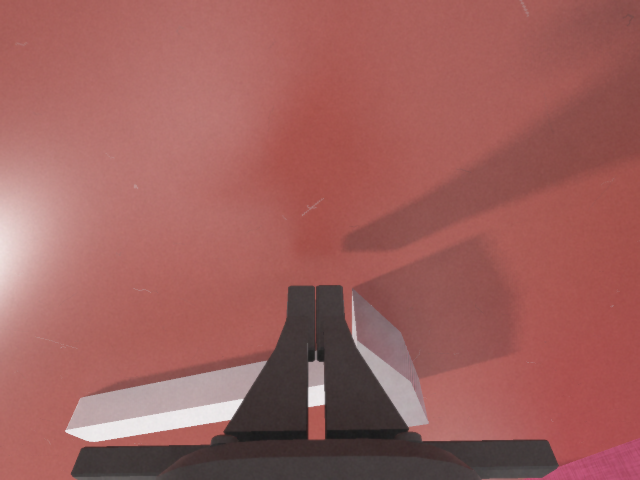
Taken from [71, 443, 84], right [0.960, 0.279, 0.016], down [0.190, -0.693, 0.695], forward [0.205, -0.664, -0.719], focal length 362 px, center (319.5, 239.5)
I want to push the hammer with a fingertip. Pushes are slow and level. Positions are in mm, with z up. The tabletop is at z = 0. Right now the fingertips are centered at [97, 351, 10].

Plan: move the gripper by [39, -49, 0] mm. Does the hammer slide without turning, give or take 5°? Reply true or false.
false

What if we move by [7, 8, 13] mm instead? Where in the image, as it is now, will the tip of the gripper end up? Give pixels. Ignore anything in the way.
[346, 315]
